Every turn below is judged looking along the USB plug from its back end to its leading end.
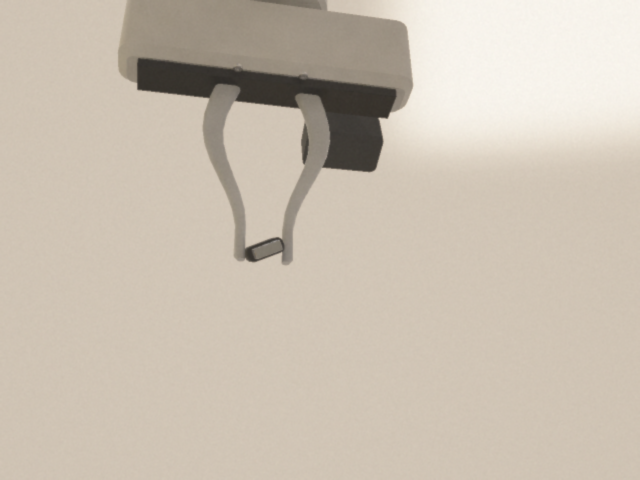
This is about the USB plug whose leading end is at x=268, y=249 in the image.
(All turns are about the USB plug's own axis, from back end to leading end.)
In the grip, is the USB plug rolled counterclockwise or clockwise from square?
clockwise

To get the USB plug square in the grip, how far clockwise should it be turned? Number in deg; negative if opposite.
-25
